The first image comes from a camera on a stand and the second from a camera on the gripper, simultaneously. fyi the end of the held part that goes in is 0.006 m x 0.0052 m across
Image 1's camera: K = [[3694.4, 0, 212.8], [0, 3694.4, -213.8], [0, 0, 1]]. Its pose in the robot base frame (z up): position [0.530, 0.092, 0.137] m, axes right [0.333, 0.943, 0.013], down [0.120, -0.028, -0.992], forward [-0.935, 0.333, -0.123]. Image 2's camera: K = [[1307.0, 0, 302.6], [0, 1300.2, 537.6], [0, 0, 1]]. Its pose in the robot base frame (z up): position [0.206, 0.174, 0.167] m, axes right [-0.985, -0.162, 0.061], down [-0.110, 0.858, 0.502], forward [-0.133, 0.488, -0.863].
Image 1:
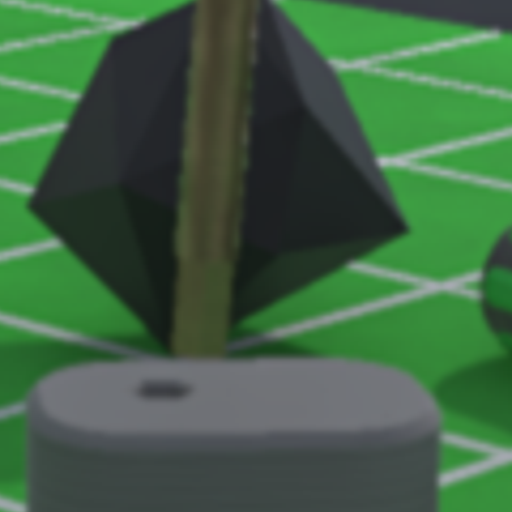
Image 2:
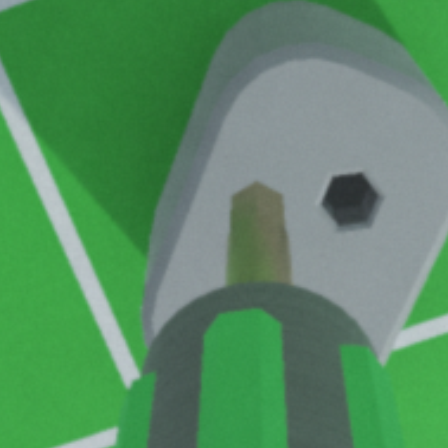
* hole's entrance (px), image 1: [160, 389]
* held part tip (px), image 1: [198, 354]
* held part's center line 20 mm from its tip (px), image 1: [214, 155]
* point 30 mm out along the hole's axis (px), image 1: [164, 97]
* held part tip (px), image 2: [257, 208]
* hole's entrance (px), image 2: [350, 200]
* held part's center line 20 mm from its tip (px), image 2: [259, 287]
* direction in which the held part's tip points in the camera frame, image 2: [-0.04, -0.55, 0.83]
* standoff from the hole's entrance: 6 mm
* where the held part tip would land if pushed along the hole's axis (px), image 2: [255, 191]
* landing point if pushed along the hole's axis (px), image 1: [197, 416]

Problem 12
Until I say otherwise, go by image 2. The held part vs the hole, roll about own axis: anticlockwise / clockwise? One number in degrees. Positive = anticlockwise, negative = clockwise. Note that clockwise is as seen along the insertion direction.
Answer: +23.7

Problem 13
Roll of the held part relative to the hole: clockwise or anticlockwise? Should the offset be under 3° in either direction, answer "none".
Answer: anticlockwise

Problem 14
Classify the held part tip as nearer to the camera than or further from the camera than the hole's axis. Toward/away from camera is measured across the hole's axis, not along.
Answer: nearer

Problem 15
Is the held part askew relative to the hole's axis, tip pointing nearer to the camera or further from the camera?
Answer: nearer

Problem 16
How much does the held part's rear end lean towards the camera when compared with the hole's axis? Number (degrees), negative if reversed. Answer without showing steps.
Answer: -3.2
